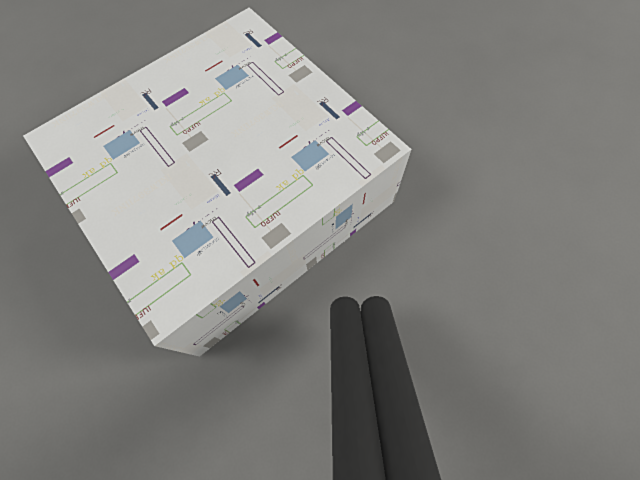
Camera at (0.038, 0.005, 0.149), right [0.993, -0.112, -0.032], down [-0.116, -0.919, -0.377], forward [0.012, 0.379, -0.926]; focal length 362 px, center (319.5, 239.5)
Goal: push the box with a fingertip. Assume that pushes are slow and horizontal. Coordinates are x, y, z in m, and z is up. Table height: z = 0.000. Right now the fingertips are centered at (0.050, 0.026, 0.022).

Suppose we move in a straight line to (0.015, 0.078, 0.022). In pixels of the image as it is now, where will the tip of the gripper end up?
(254, 198)

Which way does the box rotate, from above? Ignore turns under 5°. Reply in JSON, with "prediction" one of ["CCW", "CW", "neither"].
{"prediction": "neither"}
